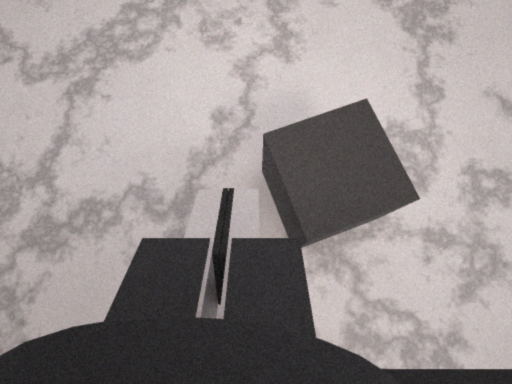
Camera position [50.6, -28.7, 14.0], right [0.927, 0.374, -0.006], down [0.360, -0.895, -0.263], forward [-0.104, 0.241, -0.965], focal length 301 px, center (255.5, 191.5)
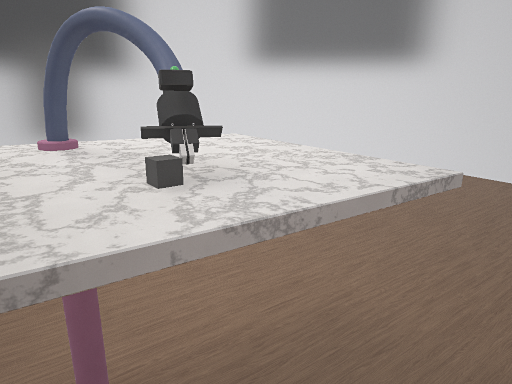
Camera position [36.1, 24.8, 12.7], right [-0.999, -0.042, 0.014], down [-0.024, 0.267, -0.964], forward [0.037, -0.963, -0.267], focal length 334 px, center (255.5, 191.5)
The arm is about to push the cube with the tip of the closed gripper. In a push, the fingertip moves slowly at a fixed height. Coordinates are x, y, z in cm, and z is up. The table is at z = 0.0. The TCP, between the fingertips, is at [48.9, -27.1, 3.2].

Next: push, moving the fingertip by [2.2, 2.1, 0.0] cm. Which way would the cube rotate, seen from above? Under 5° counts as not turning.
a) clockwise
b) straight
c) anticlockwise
b

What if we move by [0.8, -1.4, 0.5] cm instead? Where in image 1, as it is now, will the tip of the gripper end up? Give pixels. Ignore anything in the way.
[235, 257]

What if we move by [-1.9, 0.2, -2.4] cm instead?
[197, 204]

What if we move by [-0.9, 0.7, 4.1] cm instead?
[191, 140]

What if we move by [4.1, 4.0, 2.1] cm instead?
[394, 129]

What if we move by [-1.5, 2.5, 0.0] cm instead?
[220, 140]

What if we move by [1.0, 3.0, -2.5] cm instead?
[279, 172]

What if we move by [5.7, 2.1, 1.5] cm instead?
[421, 209]
